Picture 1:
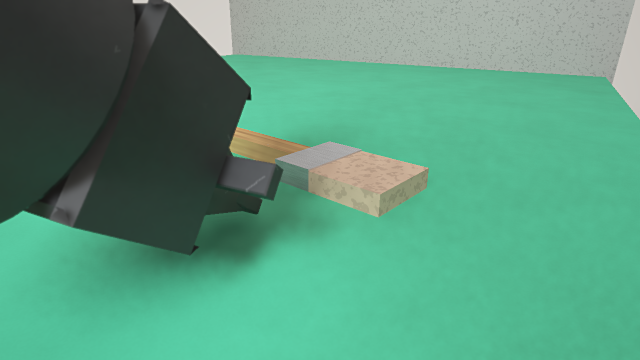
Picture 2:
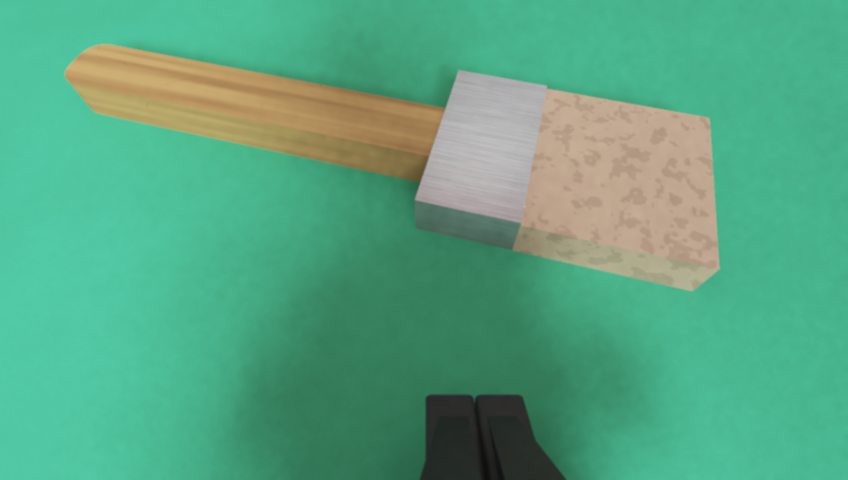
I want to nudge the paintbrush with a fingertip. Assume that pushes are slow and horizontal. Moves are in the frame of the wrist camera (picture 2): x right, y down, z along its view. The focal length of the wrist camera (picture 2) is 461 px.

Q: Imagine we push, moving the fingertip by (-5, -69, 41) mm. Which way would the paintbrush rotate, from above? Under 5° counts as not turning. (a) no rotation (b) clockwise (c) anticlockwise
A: c
